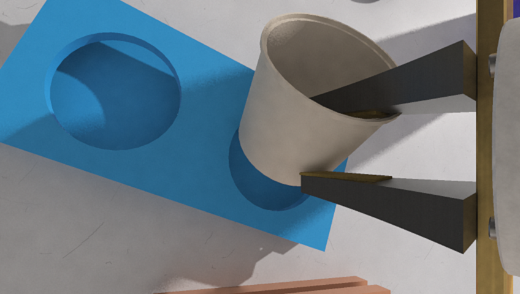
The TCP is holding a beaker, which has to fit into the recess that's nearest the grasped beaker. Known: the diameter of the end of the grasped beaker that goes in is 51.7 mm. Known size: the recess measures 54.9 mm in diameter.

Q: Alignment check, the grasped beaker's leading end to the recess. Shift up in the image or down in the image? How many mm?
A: down, 7.8 mm

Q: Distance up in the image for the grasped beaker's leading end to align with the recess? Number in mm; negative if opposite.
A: -7.8

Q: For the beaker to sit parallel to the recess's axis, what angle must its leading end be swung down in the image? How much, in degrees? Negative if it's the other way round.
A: -26

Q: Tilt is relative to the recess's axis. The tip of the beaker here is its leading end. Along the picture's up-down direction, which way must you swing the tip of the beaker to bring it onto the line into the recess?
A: Upward

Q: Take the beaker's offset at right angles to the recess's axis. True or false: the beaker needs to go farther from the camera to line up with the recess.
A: False
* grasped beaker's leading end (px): (288, 140)
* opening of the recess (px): (278, 158)
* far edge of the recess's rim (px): (319, 146)
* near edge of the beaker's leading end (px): (243, 150)
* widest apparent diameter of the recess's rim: 102 px
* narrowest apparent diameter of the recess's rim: 92 px
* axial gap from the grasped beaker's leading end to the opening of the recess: 11.7 mm
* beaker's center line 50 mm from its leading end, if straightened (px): (355, 116)
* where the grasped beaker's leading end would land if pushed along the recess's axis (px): (278, 143)
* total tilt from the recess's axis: 27°
